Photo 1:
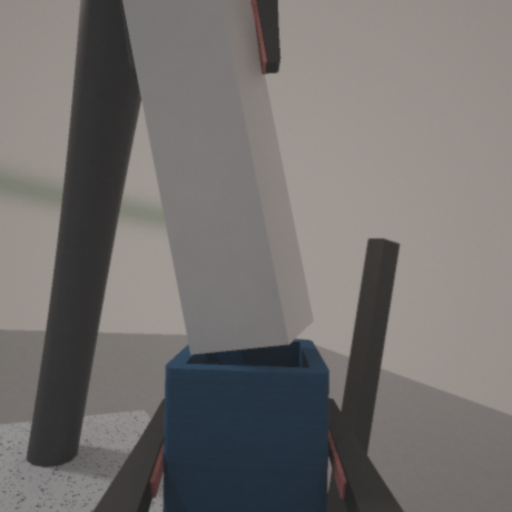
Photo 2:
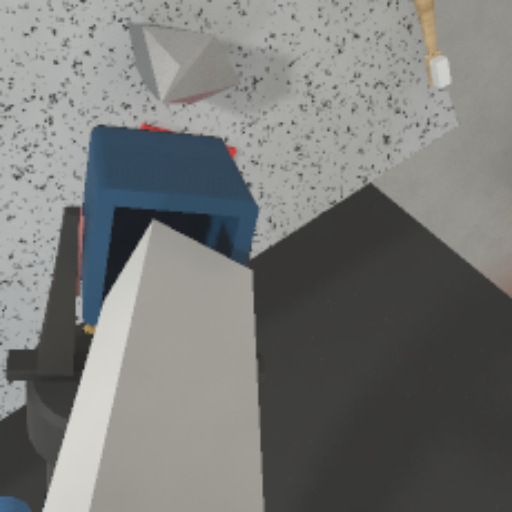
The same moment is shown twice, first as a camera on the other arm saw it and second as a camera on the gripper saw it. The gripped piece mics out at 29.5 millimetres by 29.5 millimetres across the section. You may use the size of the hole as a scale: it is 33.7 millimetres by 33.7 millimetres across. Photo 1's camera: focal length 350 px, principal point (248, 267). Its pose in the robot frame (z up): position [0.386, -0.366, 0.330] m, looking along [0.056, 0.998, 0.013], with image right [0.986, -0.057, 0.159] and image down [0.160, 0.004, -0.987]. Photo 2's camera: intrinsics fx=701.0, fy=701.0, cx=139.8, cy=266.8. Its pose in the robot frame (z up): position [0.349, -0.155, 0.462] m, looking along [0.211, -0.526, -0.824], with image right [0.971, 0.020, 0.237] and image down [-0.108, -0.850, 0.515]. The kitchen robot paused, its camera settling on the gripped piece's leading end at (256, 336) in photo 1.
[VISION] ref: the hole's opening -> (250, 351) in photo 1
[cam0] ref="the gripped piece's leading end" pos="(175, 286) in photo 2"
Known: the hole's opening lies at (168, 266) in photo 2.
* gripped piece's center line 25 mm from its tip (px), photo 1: (241, 256)
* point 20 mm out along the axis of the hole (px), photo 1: (251, 287)
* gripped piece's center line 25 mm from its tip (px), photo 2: (168, 340)
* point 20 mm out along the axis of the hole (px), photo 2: (178, 308)
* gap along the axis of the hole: 5 mm
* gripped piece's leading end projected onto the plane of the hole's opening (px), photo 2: (173, 276)
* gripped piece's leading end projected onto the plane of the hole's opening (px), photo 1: (256, 353)

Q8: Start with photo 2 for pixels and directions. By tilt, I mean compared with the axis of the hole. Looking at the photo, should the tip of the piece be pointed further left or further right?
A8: It should be pointed further left.

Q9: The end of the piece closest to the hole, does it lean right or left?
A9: It leans right.

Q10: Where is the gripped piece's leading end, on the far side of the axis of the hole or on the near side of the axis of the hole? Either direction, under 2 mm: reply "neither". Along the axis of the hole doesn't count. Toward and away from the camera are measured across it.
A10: far side

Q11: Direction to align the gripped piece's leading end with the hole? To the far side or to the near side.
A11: near side

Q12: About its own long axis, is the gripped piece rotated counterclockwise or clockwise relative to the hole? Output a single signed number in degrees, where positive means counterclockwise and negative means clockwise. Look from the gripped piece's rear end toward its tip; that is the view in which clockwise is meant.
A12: -19

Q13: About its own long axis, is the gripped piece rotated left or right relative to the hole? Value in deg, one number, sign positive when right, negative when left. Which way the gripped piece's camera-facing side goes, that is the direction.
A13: 19

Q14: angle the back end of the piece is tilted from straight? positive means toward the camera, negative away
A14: +4°

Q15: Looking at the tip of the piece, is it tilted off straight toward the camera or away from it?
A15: Away

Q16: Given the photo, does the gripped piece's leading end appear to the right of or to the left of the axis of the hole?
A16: right

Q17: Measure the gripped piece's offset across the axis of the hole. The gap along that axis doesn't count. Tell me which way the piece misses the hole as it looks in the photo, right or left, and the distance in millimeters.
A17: Right, 1 millimeter

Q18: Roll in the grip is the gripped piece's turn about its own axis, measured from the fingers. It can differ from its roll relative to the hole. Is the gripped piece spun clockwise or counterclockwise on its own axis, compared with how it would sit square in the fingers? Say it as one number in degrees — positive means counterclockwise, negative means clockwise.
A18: -27
